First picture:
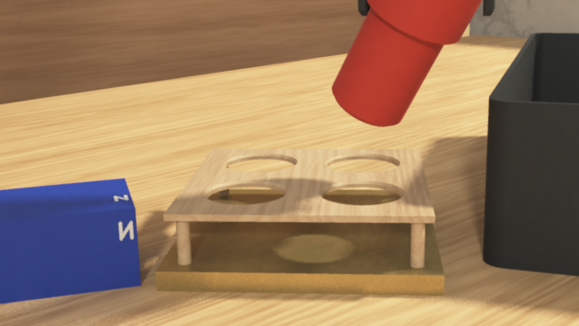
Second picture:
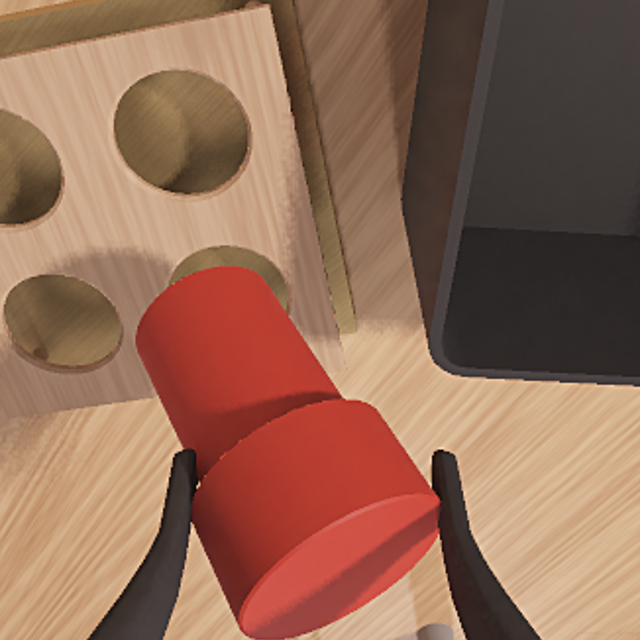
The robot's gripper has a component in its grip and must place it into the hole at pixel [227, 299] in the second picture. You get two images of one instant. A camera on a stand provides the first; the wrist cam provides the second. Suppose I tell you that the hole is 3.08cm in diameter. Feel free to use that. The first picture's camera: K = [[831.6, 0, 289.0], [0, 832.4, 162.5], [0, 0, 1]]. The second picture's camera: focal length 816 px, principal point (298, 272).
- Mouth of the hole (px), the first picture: (361, 192)
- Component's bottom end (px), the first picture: (365, 105)
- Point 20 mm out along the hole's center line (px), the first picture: (361, 141)
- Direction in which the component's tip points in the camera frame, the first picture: [-0.37, 0.76, 0.54]
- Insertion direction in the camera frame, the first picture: [0.02, 0.97, 0.25]
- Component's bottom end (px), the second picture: (201, 315)
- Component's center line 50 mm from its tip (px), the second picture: (311, 509)
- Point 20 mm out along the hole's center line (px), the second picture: (220, 348)
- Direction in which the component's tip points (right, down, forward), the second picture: [-0.45, -0.64, 0.62]
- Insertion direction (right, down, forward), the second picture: [0.02, -0.54, 0.84]
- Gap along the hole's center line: 30.5 mm
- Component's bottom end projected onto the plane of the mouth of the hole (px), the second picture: (216, 242)
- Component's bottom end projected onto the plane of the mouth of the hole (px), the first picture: (365, 180)

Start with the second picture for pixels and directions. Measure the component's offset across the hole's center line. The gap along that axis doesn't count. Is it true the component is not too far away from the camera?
Yes

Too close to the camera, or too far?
Too close.

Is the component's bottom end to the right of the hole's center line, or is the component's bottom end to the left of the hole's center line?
Left

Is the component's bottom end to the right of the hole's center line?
No

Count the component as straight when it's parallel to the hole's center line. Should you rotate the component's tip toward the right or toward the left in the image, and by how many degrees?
Toward the right, 30°

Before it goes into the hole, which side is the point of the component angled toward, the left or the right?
It's angled toward the left.

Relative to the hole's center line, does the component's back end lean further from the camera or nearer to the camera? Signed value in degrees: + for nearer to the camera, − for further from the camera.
-7

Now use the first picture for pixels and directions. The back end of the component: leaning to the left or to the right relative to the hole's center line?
Right

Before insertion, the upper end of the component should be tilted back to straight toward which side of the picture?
Left

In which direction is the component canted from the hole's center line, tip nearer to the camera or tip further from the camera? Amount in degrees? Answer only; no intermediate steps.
Further, 19 degrees

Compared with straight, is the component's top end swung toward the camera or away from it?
The top end is swung toward the camera.
